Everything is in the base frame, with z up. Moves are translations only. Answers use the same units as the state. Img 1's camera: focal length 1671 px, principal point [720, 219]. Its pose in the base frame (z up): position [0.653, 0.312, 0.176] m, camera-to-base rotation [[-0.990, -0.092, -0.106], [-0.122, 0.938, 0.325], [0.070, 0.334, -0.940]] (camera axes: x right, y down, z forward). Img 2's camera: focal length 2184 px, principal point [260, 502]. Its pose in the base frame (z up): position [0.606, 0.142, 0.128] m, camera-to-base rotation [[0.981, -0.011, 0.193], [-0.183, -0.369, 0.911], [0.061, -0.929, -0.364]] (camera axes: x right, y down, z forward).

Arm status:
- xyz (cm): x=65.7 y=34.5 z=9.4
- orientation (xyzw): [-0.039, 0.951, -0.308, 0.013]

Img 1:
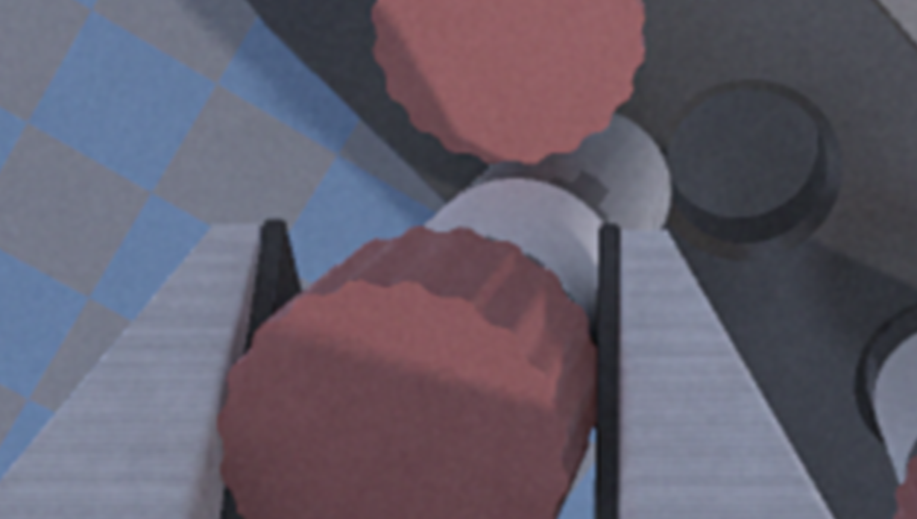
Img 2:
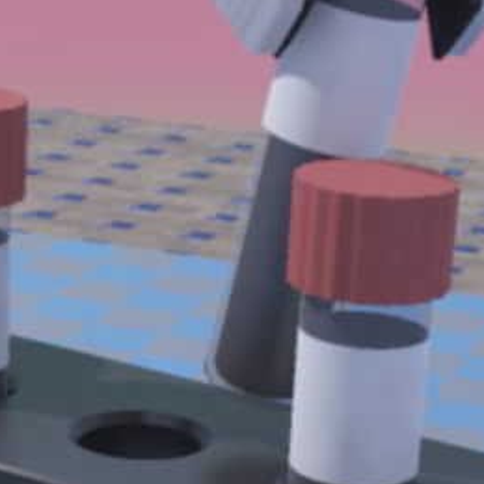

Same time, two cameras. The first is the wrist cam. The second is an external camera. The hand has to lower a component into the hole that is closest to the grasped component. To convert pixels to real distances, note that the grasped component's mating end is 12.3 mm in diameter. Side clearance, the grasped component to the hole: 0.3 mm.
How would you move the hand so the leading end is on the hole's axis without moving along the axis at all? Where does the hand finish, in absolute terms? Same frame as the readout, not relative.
x=64.5 y=34.4 z=9.4
